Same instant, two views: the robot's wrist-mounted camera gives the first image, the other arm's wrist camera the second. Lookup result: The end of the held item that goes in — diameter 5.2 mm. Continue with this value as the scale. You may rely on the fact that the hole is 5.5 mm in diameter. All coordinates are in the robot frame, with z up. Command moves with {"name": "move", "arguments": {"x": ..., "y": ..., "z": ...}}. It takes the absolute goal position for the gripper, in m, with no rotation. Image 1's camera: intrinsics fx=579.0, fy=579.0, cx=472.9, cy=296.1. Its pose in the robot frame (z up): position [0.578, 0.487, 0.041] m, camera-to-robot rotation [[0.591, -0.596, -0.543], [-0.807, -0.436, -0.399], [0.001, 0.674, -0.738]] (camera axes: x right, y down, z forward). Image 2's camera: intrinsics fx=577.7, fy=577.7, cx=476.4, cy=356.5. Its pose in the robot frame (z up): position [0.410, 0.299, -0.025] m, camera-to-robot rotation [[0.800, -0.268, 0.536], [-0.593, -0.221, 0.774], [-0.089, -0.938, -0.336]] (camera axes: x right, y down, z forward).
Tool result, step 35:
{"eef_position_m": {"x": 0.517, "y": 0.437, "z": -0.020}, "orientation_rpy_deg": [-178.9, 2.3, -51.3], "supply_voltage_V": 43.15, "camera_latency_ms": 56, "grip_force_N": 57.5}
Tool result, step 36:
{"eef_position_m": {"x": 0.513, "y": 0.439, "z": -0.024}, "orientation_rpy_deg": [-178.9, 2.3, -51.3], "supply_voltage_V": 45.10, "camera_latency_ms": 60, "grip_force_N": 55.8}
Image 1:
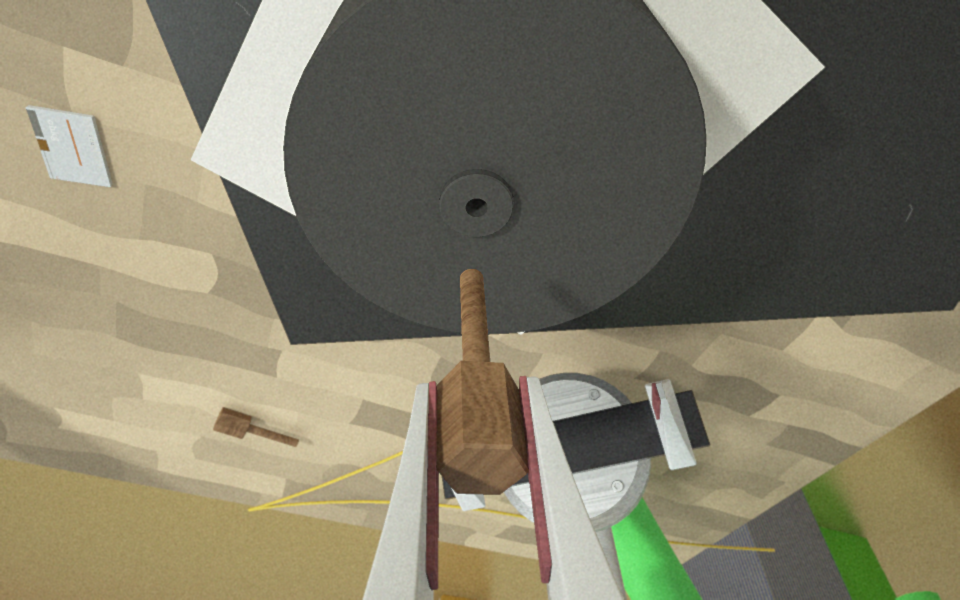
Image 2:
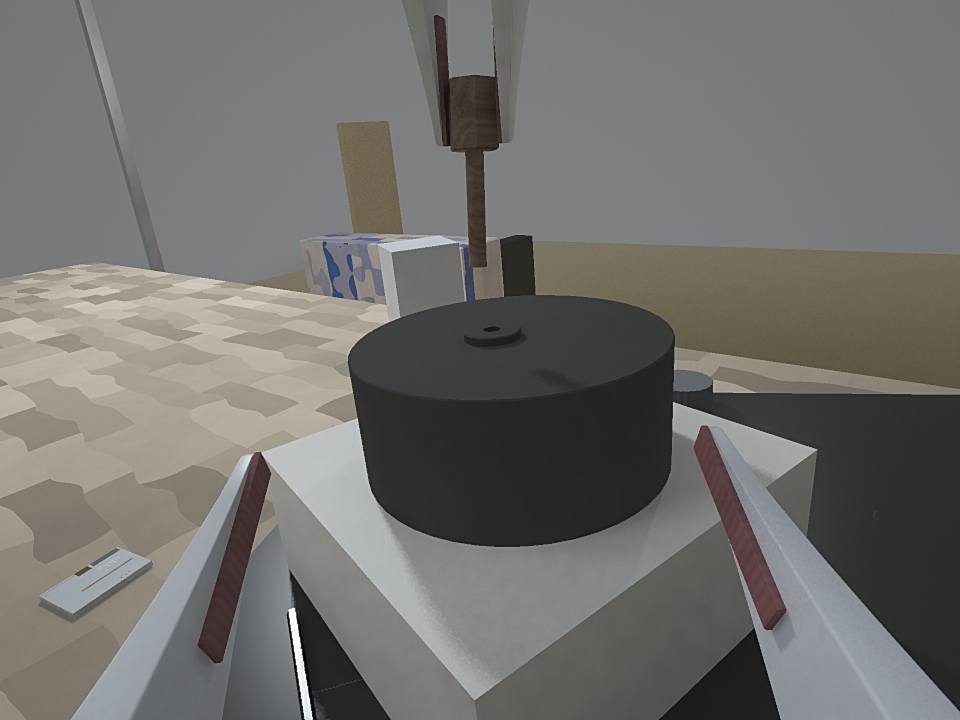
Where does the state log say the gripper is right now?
{"x": 0.513, "y": 0.439, "z": -0.024}
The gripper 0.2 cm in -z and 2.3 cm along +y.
{"name": "move", "arguments": {"x": 0.513, "y": 0.462, "z": -0.026}}
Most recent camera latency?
60 ms
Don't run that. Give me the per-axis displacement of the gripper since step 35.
{"x": -0.004, "y": 0.002, "z": -0.004}
